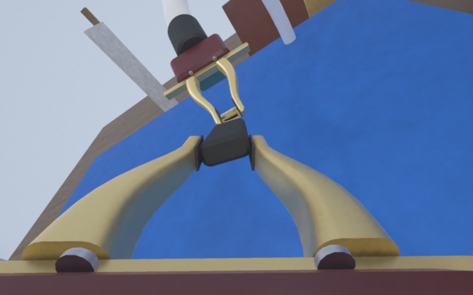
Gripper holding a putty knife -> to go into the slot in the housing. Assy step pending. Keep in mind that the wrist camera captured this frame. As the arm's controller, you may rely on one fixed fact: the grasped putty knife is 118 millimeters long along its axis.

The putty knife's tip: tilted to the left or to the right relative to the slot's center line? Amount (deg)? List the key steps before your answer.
Tip at (232, 119)
50 mm back along its center line: (230, 127)
If it were straight, that would be at (235, 128)
The difference has a component of 4.8 px to the left
At about 1.33 px/mm, that's 4.8 / 1.33 = 3.6 mm
Its back end leans asin(3.6 / 50) = 4° that way, so its tip points to the right
So: right, 4 deg

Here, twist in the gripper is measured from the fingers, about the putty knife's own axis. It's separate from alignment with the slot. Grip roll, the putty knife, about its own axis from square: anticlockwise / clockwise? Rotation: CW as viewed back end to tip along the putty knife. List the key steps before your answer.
Across its tip, its midline runs from (226, 121) to (238, 117)
Square in the fingers, that would run from (225, 119) to (238, 119)
So it's rolled about 17° anticlockwise
So: anticlockwise

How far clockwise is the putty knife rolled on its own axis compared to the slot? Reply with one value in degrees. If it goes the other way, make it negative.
12

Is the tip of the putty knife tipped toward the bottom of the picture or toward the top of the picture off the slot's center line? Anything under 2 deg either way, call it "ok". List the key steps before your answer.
Tip at (232, 119)
50 mm back along its center line: (230, 127)
If it were straight, that would be at (235, 128)
The difference has a component of 1.3 px toward the top of the picture
At about 1.32 px/mm, that's 1.3 / 1.32 = 1.0 mm
Its back end leans asin(1.0 / 50) = 1° that way, so its tip points toward the bottom of the picture
So: ok

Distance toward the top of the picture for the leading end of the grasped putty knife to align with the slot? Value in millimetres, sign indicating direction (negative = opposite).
-0.7
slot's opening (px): (231, 118)
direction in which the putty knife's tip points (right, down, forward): [0.02, -0.25, 0.97]

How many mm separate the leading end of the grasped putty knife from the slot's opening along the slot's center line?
Can't tell exactly from nearly end-on: roughly 0 to 23 mm. A side view would help.
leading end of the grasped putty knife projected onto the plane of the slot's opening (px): (231, 117)
